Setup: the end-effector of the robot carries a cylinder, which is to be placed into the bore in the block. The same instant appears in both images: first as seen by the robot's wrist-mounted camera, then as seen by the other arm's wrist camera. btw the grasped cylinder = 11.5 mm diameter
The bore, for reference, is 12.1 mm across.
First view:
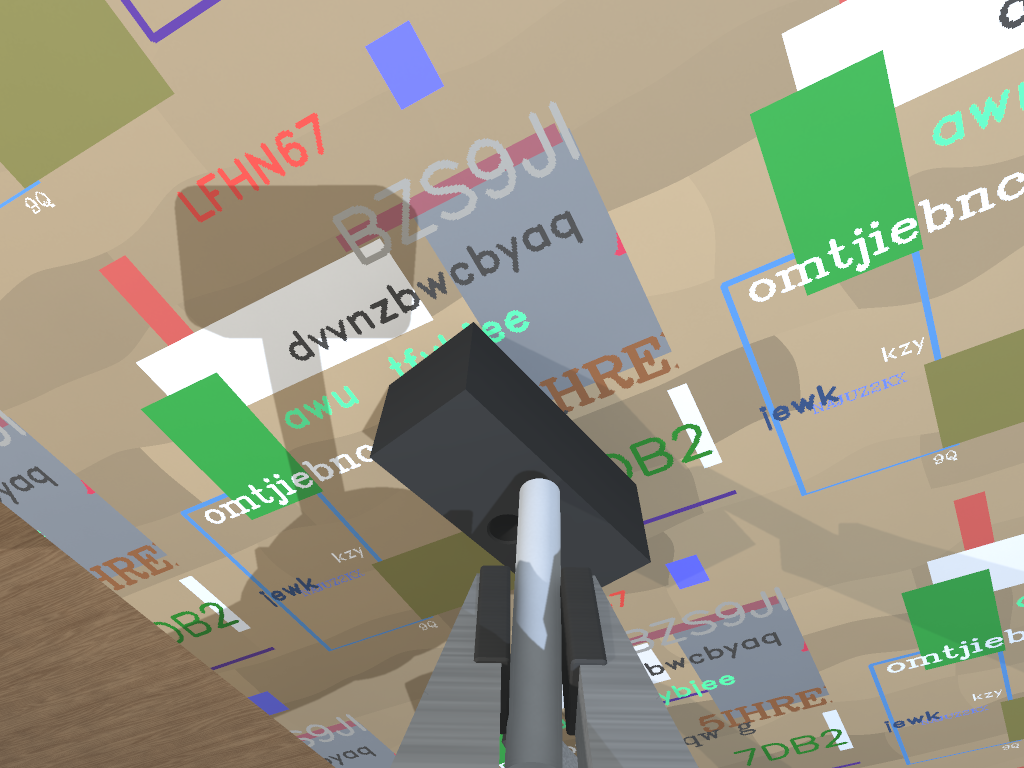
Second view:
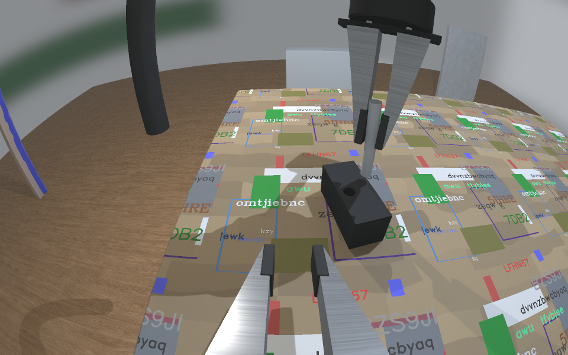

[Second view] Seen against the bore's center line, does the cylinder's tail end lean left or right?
Left
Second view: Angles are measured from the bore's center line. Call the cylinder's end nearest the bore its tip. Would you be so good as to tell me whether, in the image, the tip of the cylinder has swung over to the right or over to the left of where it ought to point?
It has swung 2° over to the right.
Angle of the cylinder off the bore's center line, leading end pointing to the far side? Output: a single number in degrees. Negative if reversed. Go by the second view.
1
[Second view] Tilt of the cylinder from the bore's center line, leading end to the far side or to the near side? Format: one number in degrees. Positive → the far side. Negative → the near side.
1
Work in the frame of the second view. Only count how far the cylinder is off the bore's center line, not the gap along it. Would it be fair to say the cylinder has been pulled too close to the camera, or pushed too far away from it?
pushed
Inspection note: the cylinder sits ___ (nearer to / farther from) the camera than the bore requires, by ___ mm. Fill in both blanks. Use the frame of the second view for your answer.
Farther from, 22.3 mm
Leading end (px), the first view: [539, 493]
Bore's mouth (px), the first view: [508, 529]
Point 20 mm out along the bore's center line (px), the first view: [506, 580]
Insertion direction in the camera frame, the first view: [0.01, -0.57, 0.82]
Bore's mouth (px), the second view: [349, 191]
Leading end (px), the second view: [366, 173]
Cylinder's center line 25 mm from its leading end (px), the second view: [369, 153]
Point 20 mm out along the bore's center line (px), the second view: [352, 175]
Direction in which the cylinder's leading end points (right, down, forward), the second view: [0.06, 0.77, 0.63]
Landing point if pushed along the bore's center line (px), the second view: [364, 180]
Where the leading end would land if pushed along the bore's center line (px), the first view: [539, 472]
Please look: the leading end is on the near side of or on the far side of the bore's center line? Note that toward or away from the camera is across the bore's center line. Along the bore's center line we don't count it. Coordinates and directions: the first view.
Near side
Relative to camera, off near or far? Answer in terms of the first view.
Near
